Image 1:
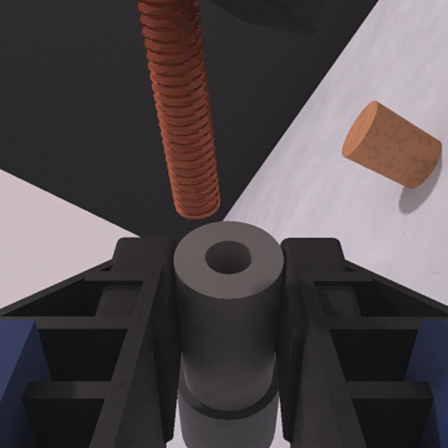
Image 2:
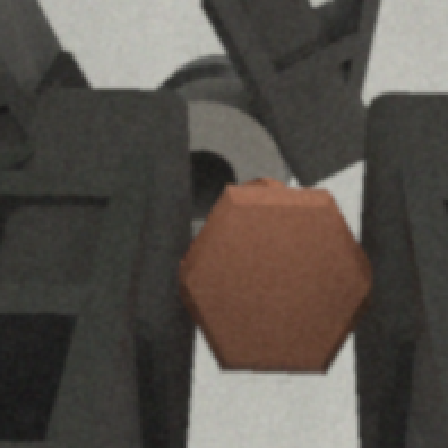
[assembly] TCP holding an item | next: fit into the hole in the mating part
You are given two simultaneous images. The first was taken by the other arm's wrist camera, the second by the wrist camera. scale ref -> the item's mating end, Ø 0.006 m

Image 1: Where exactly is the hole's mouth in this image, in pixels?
(228, 256)
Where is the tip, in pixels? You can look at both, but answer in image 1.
(197, 204)
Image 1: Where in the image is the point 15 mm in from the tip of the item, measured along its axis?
(182, 103)
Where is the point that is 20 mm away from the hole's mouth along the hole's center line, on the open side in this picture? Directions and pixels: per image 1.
(229, 122)
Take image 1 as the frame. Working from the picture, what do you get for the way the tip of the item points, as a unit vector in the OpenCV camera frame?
[0.06, 0.70, 0.71]
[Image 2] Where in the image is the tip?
(261, 213)
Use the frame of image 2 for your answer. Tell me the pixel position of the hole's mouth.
(201, 185)
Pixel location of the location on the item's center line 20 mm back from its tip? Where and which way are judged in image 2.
(267, 240)
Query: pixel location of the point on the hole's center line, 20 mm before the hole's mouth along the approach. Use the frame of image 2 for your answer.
(184, 230)
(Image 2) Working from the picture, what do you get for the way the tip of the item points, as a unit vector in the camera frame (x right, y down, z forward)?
[-0.01, 0.01, 1.00]
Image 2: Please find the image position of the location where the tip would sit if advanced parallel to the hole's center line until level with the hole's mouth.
(262, 200)
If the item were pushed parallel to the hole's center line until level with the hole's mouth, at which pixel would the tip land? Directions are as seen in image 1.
(199, 238)
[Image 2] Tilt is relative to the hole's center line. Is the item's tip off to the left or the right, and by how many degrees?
The left, 2°
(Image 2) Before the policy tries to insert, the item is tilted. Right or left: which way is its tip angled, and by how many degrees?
Left, 2 degrees
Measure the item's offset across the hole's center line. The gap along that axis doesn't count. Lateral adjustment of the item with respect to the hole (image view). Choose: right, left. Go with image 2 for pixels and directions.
Left
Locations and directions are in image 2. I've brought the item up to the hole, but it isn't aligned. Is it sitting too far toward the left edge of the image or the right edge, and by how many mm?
The right edge, 5.2 mm
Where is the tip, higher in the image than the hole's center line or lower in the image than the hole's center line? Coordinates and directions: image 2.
Lower
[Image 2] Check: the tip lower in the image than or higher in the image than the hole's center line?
Lower
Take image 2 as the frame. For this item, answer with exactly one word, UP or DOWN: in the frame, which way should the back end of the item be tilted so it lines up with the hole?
DOWN
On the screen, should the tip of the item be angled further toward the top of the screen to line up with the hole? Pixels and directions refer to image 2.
Yes
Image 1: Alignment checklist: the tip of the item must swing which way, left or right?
left
